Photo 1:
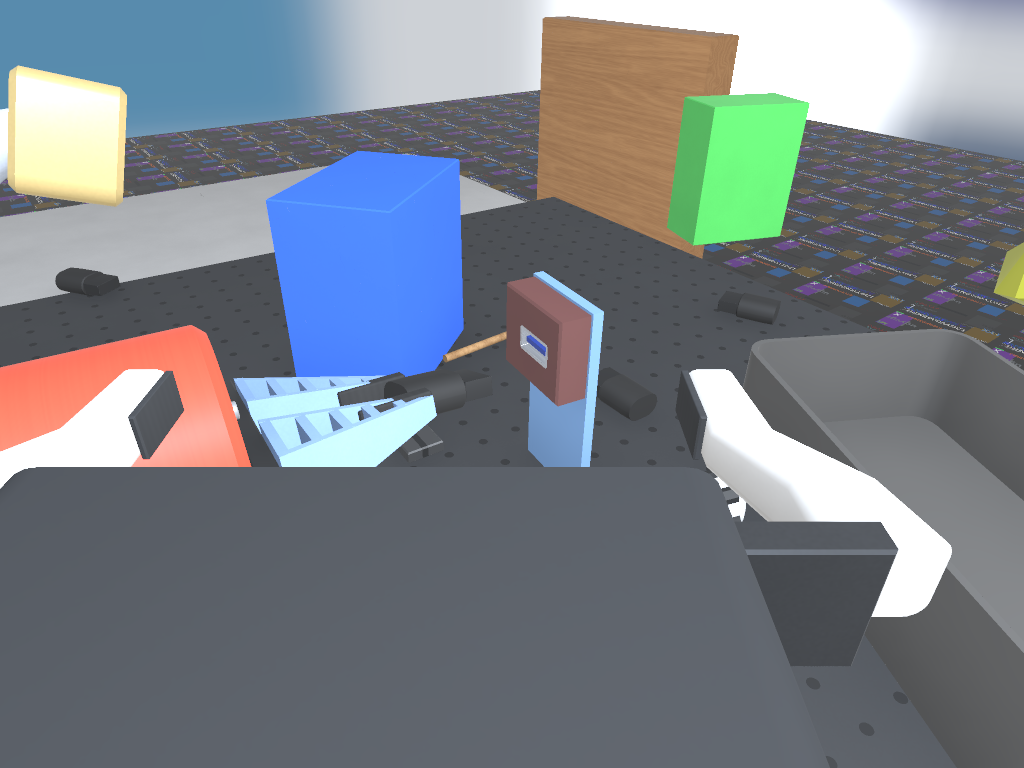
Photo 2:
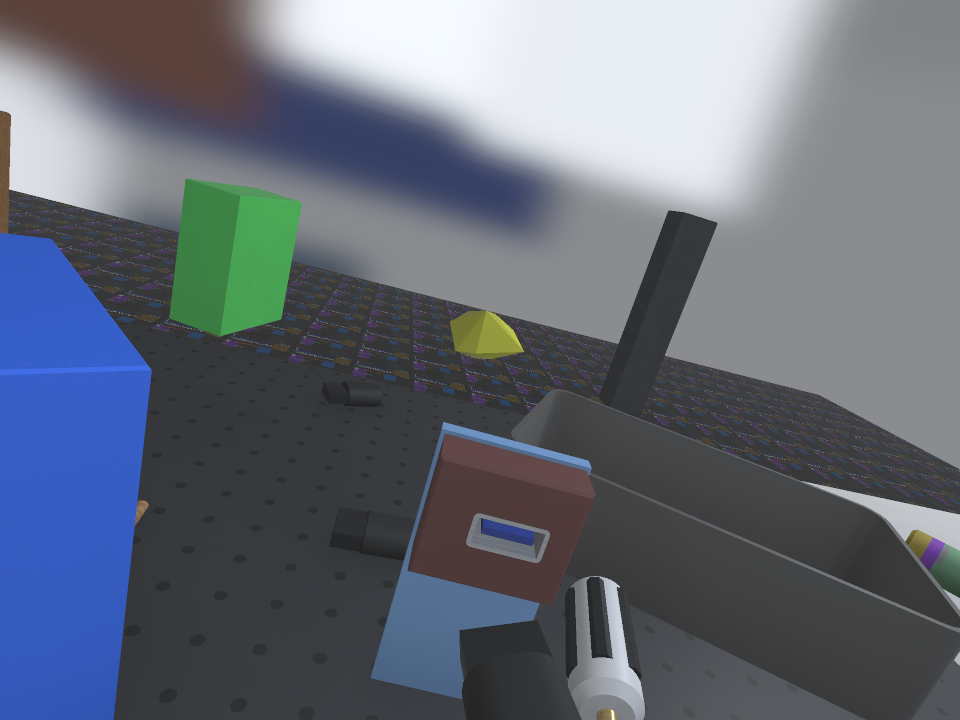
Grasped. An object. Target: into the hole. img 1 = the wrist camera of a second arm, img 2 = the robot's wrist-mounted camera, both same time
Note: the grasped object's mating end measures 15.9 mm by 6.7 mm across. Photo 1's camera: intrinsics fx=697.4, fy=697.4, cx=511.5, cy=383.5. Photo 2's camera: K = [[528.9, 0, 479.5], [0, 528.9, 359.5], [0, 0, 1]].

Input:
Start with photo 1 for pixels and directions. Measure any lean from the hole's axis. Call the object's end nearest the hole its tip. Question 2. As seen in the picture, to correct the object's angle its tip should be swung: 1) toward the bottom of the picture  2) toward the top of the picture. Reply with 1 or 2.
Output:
2

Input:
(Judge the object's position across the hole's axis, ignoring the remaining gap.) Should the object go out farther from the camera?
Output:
No

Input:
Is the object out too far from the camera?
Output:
Yes

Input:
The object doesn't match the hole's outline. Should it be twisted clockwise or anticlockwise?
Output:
clockwise

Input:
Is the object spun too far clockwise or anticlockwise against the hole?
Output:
anticlockwise

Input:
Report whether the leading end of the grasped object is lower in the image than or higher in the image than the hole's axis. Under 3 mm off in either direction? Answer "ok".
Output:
Lower

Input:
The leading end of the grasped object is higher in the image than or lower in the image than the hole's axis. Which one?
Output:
Lower

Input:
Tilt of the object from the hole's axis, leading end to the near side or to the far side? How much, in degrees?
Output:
Far side, 12°

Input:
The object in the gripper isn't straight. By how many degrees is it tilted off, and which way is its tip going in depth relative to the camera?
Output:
12°, tip away from the camera
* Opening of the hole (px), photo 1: (533, 346)
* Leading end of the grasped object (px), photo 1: (478, 381)
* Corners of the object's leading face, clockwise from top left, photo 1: (464, 368), (491, 376), (493, 395), (466, 386)
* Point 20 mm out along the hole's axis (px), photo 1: (483, 359)
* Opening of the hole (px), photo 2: (507, 538)
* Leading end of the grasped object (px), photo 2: (498, 638)
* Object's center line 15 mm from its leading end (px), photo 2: (516, 699)
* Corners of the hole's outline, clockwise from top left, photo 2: (478, 517), (545, 534), (536, 559), (470, 542)
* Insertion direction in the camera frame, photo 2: [0.01, -0.29, 0.96]
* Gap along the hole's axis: 22 mm
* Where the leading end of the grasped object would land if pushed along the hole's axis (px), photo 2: (496, 567)
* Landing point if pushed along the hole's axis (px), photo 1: (532, 366)

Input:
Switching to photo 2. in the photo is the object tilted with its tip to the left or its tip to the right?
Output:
left

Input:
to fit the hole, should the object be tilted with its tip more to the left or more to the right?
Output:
right
